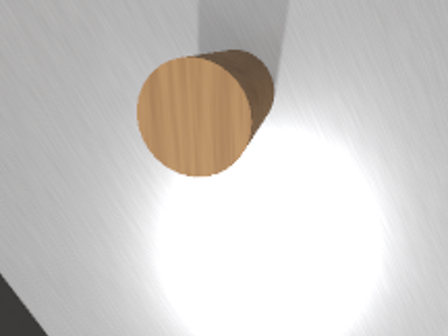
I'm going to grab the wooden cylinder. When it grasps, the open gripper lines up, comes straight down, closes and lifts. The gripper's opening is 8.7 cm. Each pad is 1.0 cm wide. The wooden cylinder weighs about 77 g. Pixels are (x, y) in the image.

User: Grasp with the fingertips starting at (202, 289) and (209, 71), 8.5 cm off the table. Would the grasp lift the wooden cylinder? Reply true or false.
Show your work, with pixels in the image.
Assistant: Way in: a finger hits the wooden cylinder at (180, 69).
Answer: false
